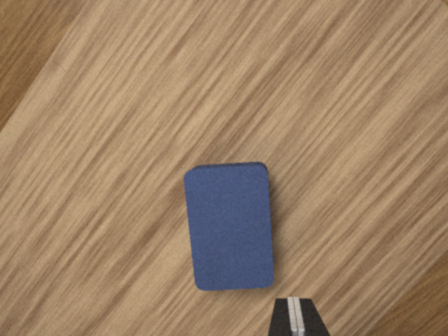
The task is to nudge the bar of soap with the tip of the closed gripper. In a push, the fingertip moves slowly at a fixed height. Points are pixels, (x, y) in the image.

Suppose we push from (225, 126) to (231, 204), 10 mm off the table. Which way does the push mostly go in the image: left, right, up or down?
down

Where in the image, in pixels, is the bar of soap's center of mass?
(231, 225)

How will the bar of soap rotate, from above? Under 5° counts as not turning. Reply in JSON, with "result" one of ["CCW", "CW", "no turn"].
{"result": "no turn"}
